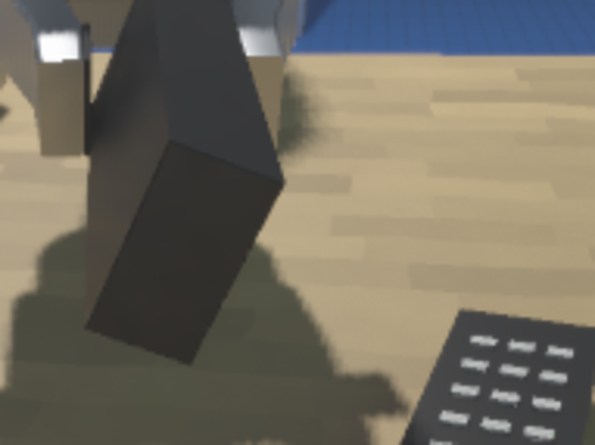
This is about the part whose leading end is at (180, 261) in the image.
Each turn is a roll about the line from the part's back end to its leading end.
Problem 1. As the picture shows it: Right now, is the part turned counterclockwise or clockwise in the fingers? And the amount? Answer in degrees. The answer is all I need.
Clockwise, 22°

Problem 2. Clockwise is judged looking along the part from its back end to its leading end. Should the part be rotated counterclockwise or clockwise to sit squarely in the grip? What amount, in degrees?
Clockwise, 22°
